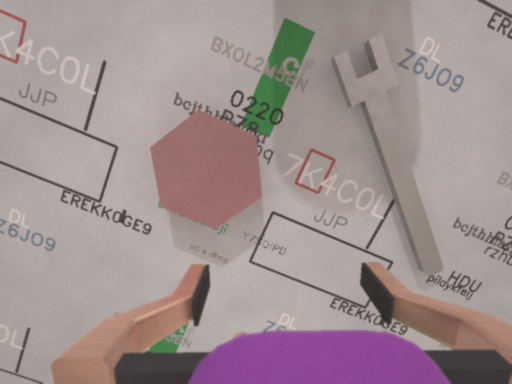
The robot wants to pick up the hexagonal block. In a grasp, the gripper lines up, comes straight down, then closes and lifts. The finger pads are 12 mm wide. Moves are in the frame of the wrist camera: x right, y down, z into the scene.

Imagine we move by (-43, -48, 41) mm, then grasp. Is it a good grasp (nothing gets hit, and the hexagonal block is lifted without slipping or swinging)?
Yes

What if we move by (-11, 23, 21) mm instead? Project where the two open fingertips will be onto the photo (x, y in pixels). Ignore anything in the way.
(196, 304) and (325, 303)

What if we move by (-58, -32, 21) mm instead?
(113, 207) and (242, 205)
